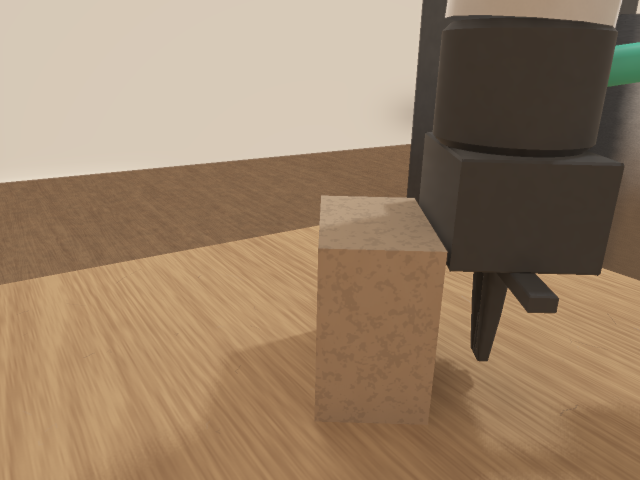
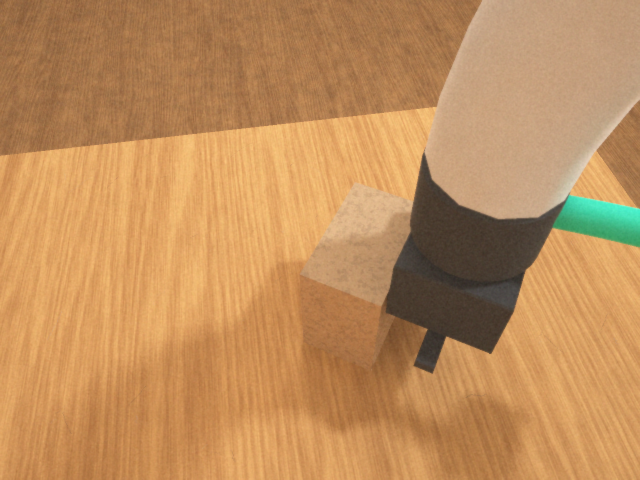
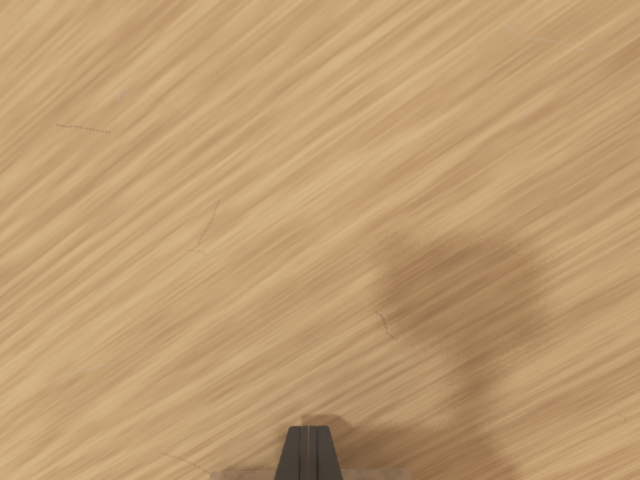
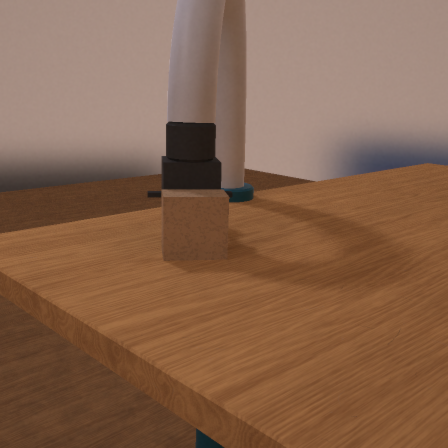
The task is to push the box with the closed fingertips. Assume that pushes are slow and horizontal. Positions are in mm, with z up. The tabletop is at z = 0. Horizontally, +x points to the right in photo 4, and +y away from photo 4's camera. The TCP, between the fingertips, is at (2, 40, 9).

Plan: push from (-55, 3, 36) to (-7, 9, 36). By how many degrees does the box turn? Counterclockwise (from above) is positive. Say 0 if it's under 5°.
-22
